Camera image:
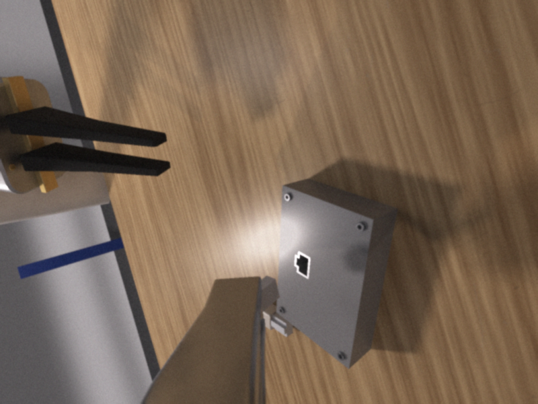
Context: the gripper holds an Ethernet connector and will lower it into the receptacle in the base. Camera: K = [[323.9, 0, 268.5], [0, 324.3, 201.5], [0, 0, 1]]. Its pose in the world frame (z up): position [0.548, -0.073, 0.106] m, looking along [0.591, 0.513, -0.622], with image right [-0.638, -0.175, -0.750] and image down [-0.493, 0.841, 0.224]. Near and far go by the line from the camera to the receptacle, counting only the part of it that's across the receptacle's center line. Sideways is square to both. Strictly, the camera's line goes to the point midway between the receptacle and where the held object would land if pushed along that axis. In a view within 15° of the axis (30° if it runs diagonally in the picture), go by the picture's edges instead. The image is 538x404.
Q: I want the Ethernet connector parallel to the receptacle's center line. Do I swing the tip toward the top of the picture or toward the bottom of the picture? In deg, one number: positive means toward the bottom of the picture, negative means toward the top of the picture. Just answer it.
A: 10
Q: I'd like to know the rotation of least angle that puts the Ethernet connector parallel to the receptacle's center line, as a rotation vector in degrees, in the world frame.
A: [7, 7, 0]
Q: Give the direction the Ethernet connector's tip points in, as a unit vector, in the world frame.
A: [0.13, -0.13, -0.98]
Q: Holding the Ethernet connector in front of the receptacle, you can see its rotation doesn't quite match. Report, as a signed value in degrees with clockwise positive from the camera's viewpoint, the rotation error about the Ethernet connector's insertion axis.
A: -9 degrees
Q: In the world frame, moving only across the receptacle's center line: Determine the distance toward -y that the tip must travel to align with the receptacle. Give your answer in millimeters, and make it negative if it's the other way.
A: 1.3
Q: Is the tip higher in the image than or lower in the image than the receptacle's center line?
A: lower
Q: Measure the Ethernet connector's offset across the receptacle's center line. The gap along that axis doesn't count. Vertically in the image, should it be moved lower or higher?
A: Higher
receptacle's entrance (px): (303, 265)
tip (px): (273, 286)
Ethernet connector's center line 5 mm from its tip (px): (267, 291)
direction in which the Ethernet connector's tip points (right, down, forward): [0.68, -0.39, 0.62]
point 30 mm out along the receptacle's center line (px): (264, 284)
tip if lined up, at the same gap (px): (271, 281)
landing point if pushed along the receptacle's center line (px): (305, 269)
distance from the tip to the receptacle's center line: 2.7 mm
